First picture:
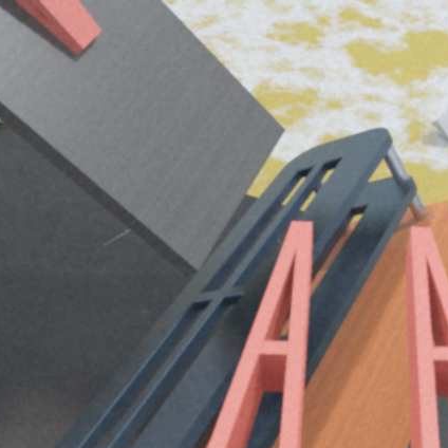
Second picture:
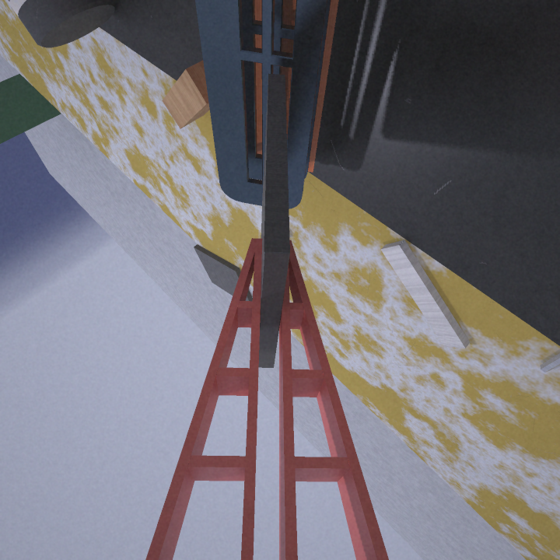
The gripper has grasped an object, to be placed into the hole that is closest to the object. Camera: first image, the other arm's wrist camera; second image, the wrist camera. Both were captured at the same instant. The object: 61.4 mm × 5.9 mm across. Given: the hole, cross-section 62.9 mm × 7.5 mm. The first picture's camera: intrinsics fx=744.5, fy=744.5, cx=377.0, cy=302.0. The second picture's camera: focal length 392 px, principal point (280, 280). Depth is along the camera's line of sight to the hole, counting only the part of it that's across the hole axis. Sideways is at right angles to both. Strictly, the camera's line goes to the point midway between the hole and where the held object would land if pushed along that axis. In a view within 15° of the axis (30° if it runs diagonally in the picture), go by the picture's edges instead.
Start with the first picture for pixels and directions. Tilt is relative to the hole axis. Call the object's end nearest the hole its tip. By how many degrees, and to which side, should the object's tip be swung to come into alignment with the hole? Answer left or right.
13 degrees, left
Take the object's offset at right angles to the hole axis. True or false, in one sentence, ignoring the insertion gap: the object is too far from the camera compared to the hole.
False, it is not too far from the camera.
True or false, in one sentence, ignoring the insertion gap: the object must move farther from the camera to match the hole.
True, it must move farther from the camera.
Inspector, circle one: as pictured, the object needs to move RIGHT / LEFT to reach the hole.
Right
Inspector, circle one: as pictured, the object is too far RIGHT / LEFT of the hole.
Left
